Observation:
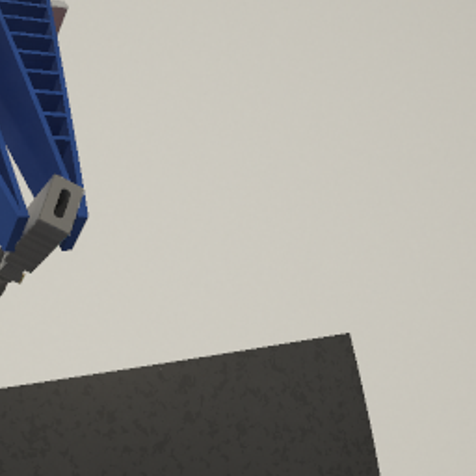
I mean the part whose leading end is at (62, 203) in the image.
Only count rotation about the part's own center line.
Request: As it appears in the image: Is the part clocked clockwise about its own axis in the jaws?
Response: Yes
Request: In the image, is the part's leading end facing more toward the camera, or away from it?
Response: Toward
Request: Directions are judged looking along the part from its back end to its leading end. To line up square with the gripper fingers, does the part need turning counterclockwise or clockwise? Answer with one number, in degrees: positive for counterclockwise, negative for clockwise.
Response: -29.5
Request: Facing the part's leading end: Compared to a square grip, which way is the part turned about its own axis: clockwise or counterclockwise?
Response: Clockwise
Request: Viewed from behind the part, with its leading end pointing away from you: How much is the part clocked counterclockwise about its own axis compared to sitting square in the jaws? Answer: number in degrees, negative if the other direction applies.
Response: 29.5
